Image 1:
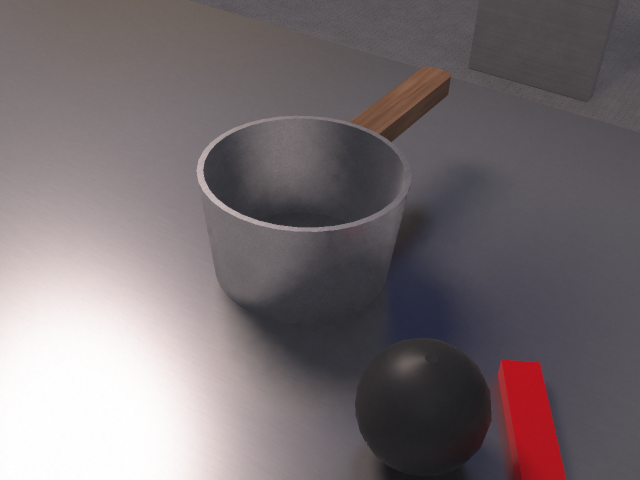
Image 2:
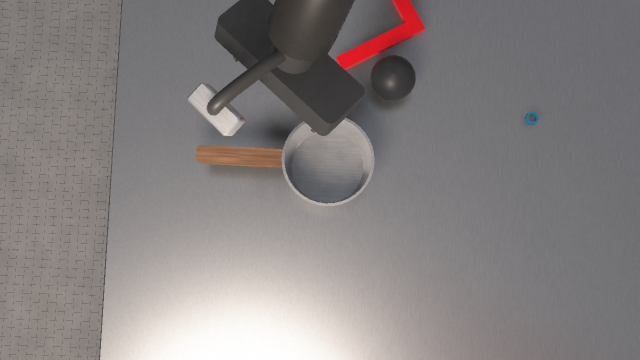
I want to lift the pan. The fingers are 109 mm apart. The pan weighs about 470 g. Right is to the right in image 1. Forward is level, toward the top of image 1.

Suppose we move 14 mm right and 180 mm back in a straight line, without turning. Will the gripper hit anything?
No
